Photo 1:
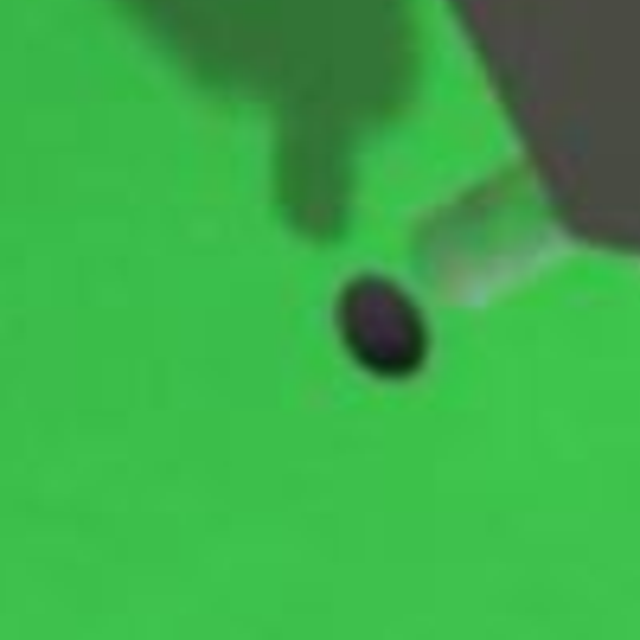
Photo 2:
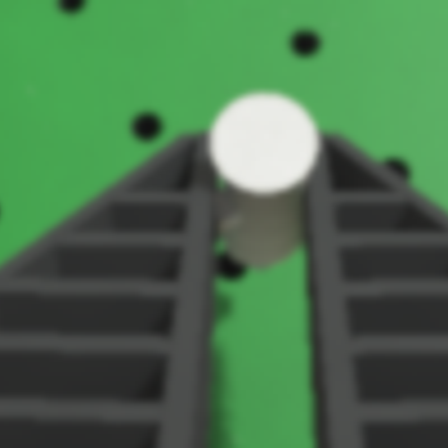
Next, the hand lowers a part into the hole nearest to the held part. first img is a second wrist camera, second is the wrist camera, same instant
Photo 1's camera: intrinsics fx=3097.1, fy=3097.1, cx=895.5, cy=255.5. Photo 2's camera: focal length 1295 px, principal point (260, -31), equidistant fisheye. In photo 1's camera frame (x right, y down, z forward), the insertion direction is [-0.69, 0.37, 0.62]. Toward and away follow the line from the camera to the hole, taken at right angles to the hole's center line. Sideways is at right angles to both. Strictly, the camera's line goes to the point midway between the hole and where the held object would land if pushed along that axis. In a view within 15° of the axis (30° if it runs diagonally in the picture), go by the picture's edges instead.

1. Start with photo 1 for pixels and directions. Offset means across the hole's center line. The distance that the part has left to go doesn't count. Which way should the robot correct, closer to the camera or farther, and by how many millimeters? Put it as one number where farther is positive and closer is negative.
+4 mm
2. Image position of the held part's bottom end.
(448, 261)
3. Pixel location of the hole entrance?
(383, 327)
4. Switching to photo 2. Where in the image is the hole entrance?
(231, 265)
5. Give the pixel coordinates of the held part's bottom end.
(261, 256)
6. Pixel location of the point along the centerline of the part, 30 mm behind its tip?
(263, 160)
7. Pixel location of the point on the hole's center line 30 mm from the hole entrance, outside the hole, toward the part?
(227, 177)
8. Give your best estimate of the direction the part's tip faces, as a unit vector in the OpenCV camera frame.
[-0.01, 0.51, 0.86]
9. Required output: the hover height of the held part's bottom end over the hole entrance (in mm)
9 mm
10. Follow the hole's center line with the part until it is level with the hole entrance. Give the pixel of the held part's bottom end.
(260, 277)
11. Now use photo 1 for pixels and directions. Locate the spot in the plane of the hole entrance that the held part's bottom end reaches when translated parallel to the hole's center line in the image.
(307, 348)
